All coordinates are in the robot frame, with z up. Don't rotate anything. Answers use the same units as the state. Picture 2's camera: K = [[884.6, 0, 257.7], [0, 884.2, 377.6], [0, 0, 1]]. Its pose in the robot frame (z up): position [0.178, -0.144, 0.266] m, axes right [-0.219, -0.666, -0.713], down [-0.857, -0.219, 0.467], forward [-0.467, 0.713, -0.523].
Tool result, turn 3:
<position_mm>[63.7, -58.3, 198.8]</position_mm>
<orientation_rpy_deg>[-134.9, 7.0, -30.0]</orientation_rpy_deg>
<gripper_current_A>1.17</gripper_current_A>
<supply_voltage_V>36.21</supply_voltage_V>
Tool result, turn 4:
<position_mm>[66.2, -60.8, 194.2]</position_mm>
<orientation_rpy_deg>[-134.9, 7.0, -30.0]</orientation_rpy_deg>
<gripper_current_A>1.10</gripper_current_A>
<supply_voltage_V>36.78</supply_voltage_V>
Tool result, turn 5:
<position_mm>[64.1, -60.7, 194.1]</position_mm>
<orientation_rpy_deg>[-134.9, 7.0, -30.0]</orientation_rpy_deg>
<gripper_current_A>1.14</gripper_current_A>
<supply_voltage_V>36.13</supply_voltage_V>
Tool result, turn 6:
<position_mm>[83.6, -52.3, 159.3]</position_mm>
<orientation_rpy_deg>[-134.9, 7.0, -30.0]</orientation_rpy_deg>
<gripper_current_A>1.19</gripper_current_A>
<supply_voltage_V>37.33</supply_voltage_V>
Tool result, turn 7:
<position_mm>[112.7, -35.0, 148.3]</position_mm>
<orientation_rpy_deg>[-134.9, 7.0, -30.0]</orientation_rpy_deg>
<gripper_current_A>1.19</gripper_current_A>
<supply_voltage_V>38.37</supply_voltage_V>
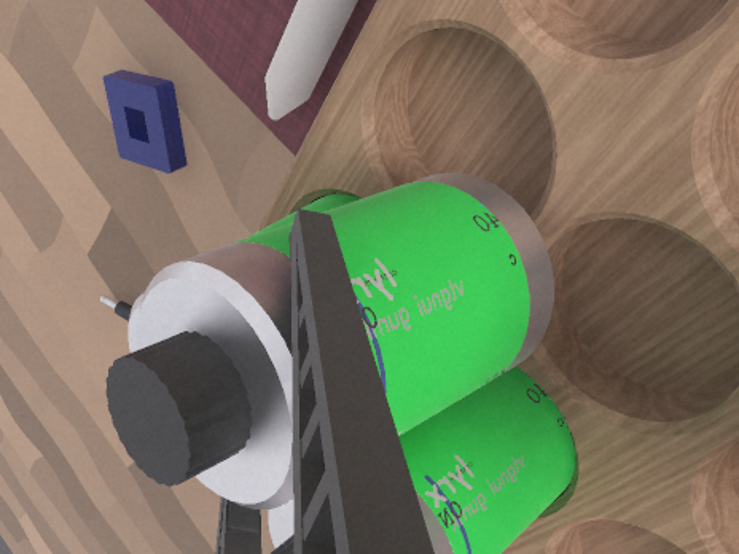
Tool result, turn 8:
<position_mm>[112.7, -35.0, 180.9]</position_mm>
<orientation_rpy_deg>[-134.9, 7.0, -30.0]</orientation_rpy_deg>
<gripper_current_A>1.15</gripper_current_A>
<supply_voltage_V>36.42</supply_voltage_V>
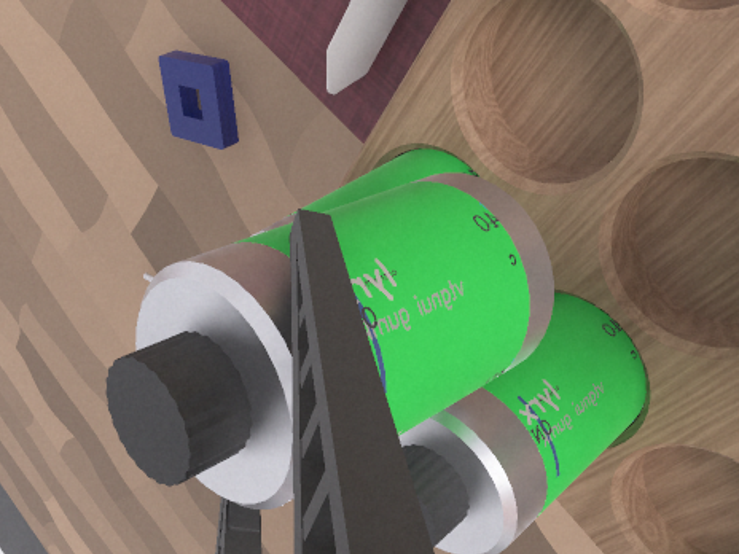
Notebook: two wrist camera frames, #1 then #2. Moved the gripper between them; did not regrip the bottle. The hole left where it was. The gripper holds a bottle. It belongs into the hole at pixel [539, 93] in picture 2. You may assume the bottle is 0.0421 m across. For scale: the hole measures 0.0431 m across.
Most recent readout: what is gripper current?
1.15 A
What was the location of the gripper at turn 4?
[66.2, -60.8, 194.2]
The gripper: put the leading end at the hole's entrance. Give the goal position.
[137.0, -28.3, 139.6]
